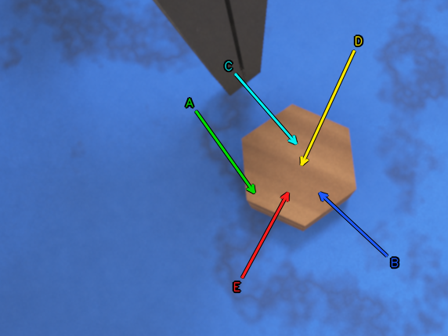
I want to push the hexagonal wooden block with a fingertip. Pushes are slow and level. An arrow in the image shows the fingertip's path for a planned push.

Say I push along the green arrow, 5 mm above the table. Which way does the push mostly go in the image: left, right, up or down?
down

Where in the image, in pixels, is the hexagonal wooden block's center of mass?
(297, 170)

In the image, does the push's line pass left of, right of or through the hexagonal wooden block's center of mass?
Left of it

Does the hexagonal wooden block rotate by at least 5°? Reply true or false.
true
